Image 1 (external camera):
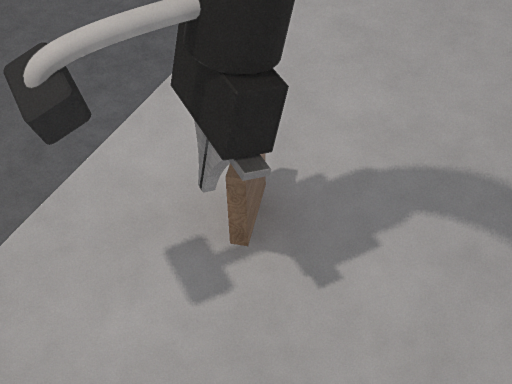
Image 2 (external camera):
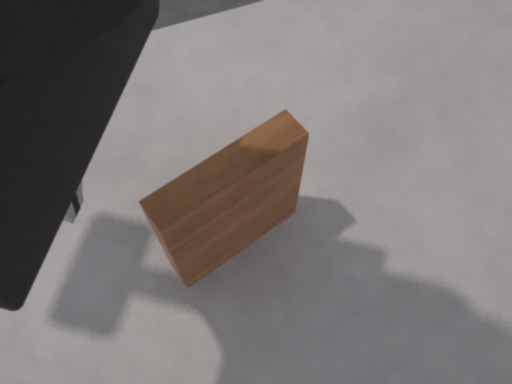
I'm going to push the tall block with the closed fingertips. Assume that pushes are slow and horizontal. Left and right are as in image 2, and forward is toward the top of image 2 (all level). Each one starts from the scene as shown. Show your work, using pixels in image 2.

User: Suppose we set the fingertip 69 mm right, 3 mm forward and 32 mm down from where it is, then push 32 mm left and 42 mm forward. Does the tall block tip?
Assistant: Center of mass: (231, 208)
Path: (265, 235) to (192, 147)
The push is 53 mm up, and the edge of the base is 7 mm past the center of mass.
Tipping takes table friction over about 0.1, and most tables have more.
Answer: Yes.

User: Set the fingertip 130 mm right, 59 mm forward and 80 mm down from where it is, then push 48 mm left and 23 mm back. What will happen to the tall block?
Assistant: Center of mass: (231, 208)
Path: (374, 172) to (289, 209)
The line of the push goes through the center of mass.
That leaves almost no lever to turn it.
Answer: It slides along with almost no turn.

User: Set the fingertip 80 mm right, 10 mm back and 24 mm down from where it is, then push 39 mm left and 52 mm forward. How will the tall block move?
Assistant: Center of mass: (231, 208)
Path: (294, 260) to (198, 144)
The push is 60 mm up, and the edge of the base is 7 mm past the center of mass.
Tipping takes table friction over about 0.1, and most tables have more.
Answer: It starts to tip over.

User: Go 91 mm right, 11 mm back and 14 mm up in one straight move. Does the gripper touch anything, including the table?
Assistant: Path of the gripper's tip: (65, 208) to (340, 222)
Height above the table: 85 mm to 98 mm
Nothing is in the way.
Answer: No.
